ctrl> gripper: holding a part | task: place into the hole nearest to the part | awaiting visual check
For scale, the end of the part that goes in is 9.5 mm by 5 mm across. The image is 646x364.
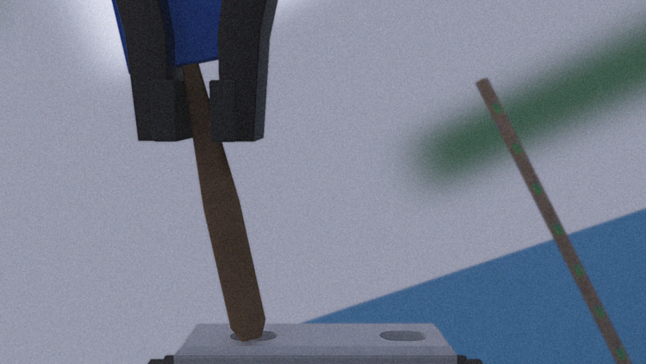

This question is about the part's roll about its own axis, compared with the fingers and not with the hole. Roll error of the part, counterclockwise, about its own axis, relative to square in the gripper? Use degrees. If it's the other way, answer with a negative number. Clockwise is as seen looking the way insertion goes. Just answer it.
10

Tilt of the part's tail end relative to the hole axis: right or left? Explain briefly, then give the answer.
Leading end at (251, 337)
50 mm back along its center line: (209, 151)
If it were straight, that would be at (250, 147)
The difference has a component of 40.4 px left
At about 3.95 px/mm, that's 40.4 / 3.95 = 10.2 mm
Its tail end leans asin(10.2 / 50) = 12° that way, so its leading end points right
=> Left

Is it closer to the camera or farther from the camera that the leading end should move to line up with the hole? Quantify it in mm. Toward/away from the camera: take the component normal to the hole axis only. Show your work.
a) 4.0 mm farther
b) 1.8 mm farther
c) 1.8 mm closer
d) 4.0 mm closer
Leading end at (251, 337), hole at (253, 335)
Gap along the axis ≈ 0.7 mm
Pushed straight in, it lands at (251, 340)
Its miss has a component of 4.9 px closer to the camera
Scale that way ≈ 1.24 px/mm
Offset = 4.9 / 1.24 = 4.0 mm
=> a

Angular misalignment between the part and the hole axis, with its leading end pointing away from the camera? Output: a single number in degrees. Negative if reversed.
1

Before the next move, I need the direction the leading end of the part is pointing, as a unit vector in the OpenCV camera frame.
[0.20, 0.97, 0.10]
